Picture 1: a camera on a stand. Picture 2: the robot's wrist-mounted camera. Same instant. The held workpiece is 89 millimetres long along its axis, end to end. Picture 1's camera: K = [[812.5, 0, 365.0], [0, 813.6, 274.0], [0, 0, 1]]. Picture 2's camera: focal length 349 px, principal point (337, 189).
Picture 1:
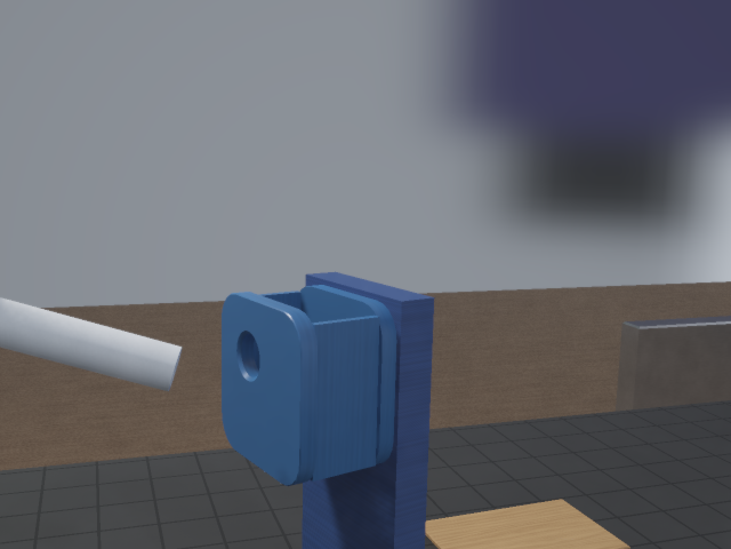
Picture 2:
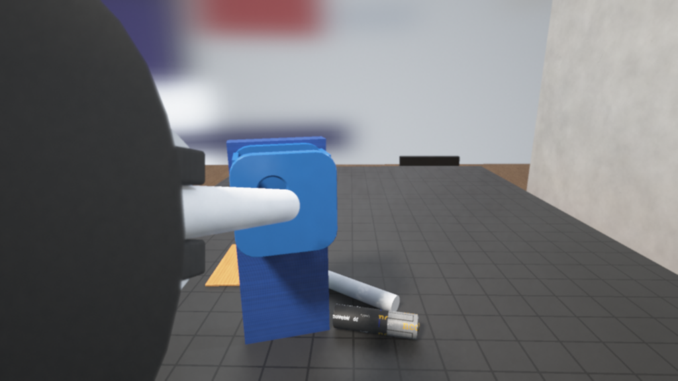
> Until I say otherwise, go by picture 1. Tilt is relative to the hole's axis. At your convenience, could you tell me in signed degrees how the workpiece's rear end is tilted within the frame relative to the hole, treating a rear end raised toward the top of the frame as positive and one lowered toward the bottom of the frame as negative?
+24°

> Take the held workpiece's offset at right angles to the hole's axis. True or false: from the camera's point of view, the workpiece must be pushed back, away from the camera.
True

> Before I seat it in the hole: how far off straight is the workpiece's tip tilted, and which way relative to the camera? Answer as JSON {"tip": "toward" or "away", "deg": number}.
{"tip": "toward", "deg": 24}

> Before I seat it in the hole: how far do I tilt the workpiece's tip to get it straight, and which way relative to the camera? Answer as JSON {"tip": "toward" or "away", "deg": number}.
{"tip": "away", "deg": 24}

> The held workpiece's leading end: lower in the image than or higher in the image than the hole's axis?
lower
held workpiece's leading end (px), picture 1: (175, 369)
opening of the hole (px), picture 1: (248, 356)
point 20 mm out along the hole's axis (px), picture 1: (196, 363)
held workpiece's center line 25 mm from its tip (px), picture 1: (102, 349)
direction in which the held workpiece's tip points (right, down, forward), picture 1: [0.95, 0.28, 0.14]
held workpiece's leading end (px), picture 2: (284, 205)
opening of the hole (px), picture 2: (272, 191)
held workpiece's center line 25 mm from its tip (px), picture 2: (261, 207)
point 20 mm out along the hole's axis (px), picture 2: (275, 201)
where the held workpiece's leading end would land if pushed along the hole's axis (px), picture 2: (279, 190)
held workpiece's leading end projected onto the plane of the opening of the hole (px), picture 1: (252, 358)

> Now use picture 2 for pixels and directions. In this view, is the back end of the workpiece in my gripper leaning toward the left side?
Yes

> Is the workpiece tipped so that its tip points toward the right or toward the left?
Its tip points toward the right.
